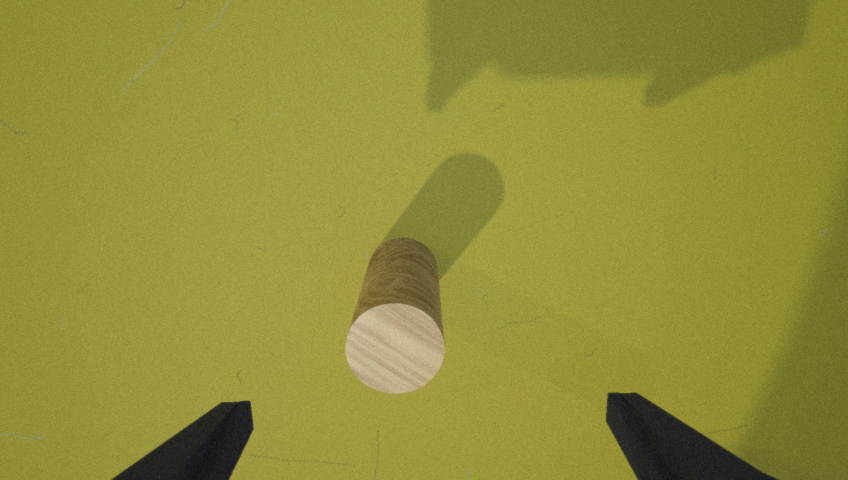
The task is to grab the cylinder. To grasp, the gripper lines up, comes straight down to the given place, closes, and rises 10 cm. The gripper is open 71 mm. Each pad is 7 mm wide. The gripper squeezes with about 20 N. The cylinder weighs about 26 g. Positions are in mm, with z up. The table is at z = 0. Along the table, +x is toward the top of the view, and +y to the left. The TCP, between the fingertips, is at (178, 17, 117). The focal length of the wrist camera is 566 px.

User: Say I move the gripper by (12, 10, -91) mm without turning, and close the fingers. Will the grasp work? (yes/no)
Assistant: no

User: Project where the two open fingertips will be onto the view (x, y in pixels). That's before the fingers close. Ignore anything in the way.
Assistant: (295, 237) and (497, 233)

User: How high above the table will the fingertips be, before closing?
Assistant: 26 mm
